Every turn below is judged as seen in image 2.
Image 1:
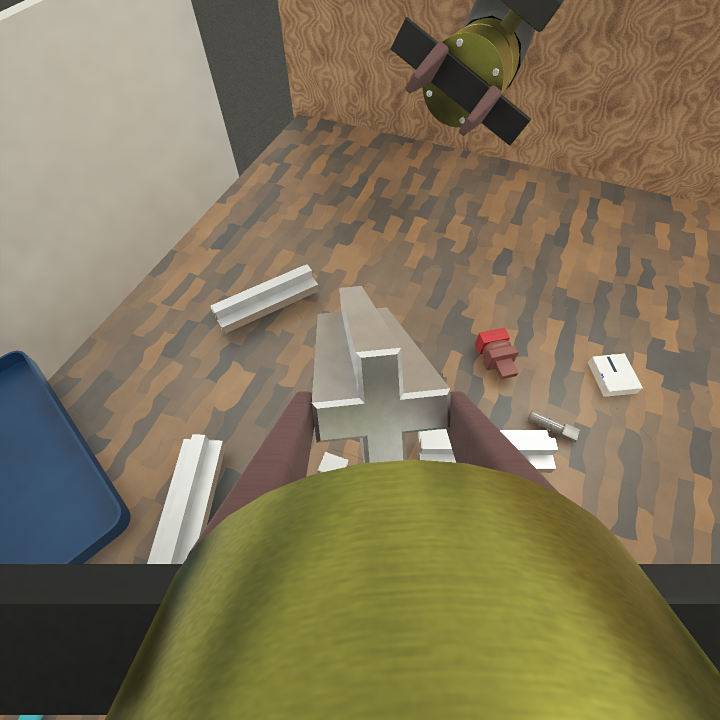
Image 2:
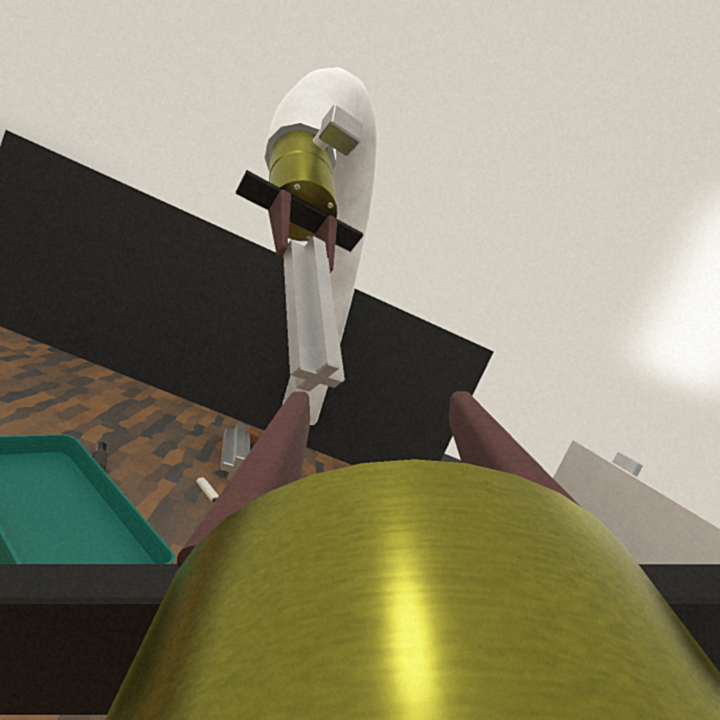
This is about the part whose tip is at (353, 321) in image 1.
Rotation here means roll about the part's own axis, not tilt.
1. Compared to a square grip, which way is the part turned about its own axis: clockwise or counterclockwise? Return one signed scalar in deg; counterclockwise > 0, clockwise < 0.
-5
